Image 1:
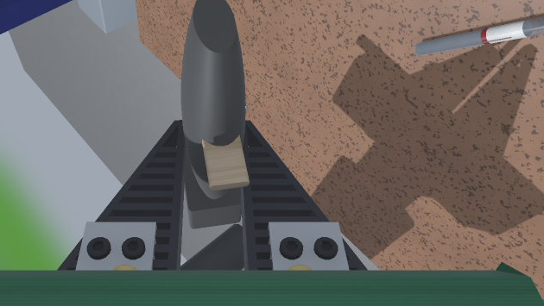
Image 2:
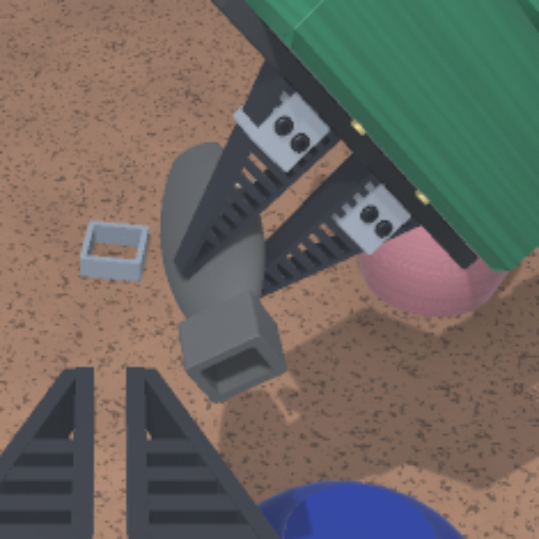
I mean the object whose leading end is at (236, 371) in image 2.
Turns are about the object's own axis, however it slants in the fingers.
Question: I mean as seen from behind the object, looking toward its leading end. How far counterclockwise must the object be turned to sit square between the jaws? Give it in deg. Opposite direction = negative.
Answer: -9
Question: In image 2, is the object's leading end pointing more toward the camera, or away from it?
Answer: toward
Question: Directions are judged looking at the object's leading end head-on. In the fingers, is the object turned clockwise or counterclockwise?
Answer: clockwise
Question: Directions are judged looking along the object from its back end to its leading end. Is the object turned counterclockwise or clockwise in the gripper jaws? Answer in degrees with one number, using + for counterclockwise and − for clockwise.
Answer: 9
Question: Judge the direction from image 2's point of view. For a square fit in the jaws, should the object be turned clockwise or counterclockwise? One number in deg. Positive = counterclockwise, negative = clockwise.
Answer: 9
